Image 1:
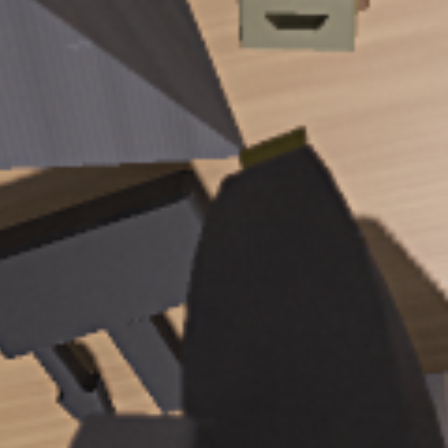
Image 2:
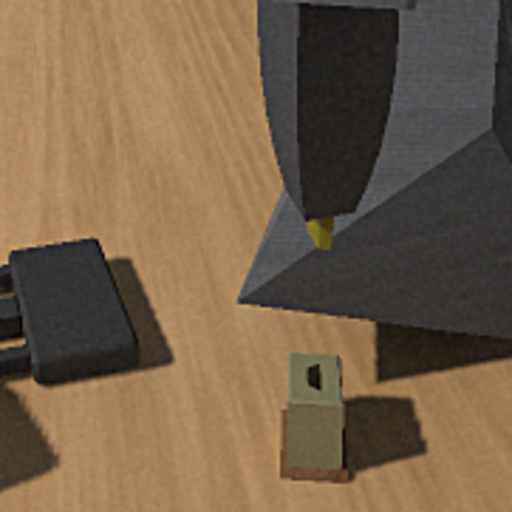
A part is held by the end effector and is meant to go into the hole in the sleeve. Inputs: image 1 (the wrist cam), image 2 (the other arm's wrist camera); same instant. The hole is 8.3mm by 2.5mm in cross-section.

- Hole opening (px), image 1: [296, 21]
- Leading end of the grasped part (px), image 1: [274, 144]
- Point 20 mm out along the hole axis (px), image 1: [280, 110]
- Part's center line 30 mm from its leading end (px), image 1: [307, 352]
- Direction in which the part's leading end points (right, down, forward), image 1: [-0.18, -0.48, 0.86]
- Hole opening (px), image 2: [314, 376]
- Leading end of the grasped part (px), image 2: [317, 238]
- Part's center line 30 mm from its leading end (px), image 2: [323, 77]
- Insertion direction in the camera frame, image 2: [0.04, 0.94, 0.34]
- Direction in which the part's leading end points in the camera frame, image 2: [0.07, 0.85, 0.52]
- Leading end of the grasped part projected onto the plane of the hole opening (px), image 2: [314, 376]
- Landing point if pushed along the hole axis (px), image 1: [296, 22]
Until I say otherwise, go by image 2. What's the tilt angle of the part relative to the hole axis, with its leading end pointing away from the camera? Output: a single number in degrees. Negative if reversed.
+11
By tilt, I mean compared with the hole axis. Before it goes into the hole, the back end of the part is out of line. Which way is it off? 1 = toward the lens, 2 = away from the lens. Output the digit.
1
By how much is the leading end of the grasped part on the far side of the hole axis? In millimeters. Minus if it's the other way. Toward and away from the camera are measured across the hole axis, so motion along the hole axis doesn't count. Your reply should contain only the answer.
0.0
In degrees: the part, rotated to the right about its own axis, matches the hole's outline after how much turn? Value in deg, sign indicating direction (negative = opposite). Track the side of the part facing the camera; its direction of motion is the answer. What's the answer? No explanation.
-20
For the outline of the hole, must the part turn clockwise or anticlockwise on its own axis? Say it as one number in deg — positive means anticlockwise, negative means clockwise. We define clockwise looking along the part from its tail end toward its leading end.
-20
